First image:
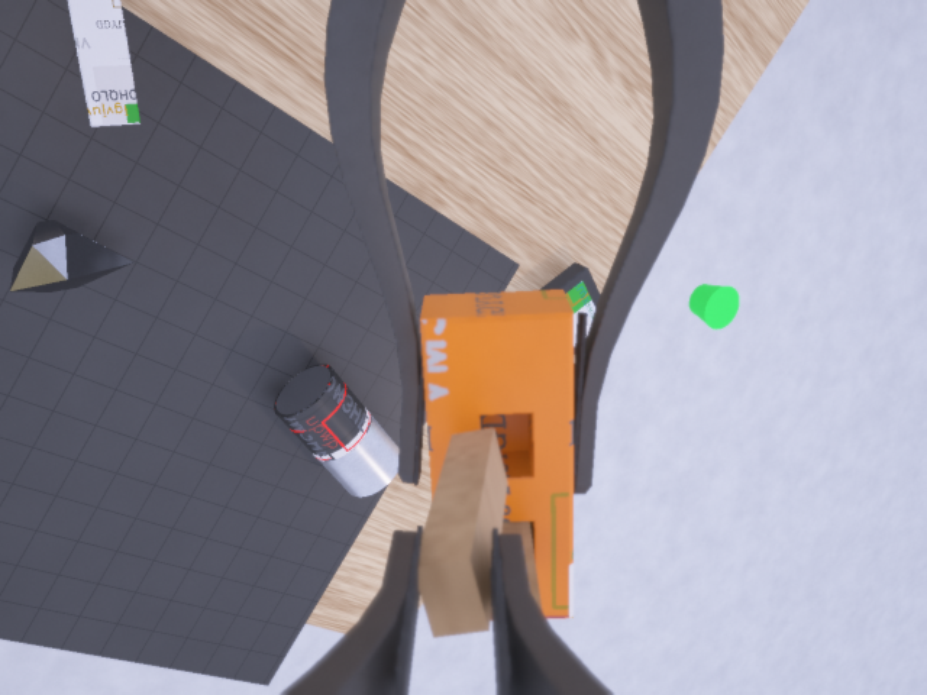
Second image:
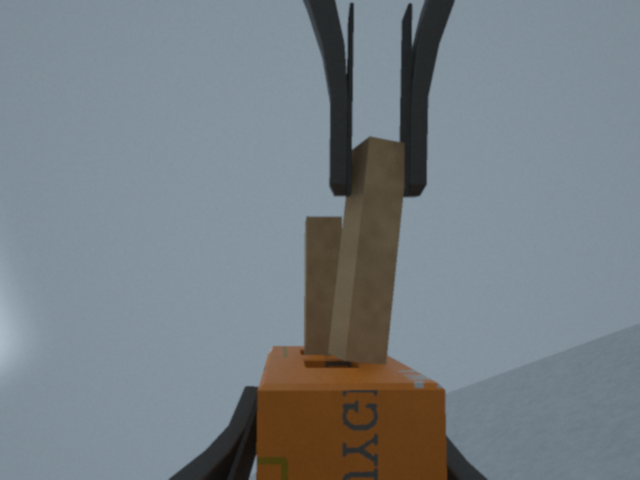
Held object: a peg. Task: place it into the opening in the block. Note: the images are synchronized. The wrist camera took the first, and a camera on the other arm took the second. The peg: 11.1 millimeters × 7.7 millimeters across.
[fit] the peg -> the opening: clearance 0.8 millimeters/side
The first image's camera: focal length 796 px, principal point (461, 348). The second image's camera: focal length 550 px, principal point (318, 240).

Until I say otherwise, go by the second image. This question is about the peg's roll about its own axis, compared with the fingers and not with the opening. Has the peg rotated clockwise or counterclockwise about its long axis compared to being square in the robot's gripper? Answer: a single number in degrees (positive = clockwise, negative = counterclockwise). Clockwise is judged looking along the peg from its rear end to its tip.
-15
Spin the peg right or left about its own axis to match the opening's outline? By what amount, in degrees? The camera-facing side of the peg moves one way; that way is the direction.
left, 11°
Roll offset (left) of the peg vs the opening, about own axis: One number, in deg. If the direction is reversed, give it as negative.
-11
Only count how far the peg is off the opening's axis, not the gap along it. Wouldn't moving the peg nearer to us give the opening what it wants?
Yes
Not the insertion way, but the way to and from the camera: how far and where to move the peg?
2 mm closer to the camera
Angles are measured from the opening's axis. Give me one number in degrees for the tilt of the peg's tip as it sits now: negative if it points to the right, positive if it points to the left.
+6°
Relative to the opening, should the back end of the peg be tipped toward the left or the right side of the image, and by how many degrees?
Toward the left side, 6 degrees
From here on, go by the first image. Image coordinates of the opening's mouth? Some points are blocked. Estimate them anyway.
(506, 447)
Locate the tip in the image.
(479, 458)
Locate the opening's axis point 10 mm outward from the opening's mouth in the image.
(509, 473)
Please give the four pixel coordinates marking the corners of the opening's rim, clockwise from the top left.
(479, 415), (532, 413), (533, 477), (482, 479)
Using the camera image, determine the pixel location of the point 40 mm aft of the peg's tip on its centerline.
(451, 597)
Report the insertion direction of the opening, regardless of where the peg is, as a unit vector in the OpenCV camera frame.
[0.00, -0.33, 0.95]
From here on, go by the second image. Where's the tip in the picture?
(355, 358)
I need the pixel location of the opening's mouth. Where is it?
(330, 363)
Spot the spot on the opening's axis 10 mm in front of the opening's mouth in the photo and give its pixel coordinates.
(330, 308)
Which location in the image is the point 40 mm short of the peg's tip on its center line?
(378, 149)
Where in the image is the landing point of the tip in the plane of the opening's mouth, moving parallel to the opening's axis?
(355, 362)
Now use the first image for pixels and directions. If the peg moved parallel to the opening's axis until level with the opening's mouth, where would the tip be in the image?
(479, 457)
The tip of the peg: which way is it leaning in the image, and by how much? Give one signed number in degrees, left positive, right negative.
-6°
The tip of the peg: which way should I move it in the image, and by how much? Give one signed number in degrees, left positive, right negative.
6°
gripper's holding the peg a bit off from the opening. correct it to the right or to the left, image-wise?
to the right
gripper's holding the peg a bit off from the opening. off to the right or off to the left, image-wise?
to the left
